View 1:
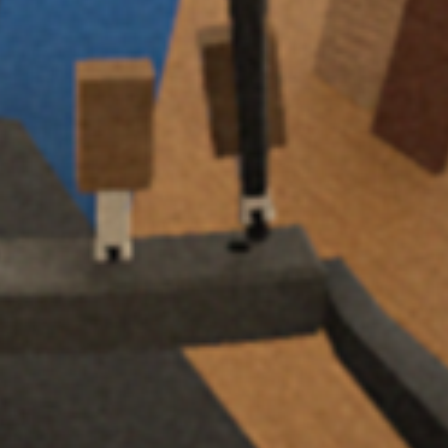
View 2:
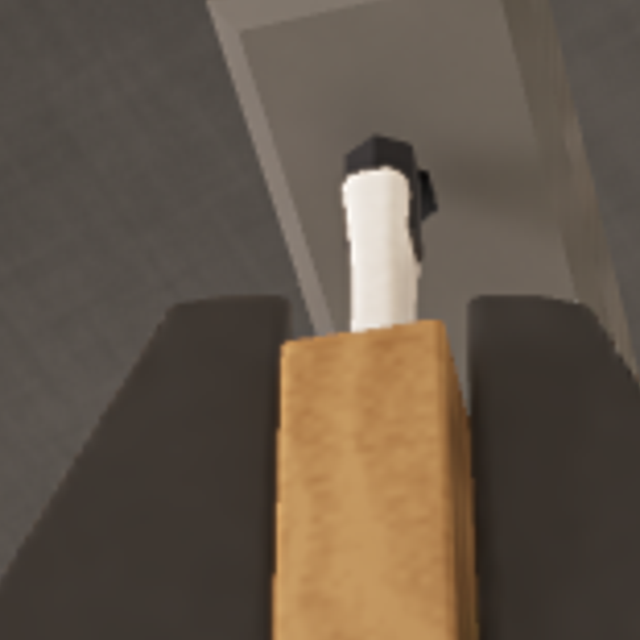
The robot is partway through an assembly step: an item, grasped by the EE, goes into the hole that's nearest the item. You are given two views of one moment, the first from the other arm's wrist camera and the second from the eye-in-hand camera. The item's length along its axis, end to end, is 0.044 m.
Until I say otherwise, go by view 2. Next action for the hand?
Tilt the item's tail end 9° toward the viewer, pivoting on its tip. Roll it 3° anticlockwise, as seen from its tail end. Move the item 0.9 mm to the right and 3.5 mm away from the viewer. Then slide it straight in.
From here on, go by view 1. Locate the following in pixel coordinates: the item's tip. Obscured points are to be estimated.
(258, 237)
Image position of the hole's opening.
(239, 246)
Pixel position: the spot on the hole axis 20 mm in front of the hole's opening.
(245, 156)
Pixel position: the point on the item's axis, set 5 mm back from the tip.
(256, 216)
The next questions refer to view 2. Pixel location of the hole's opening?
(396, 198)
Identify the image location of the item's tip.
(382, 163)
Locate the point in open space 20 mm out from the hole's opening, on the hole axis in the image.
(390, 393)
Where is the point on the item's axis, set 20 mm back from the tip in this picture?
(386, 402)
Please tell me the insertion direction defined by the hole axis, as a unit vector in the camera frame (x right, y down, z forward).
[0.02, -0.57, 0.82]
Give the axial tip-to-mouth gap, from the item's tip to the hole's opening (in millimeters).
1.8
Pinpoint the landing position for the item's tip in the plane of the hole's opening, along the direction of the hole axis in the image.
(382, 148)
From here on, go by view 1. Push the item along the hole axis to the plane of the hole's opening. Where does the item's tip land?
(257, 245)
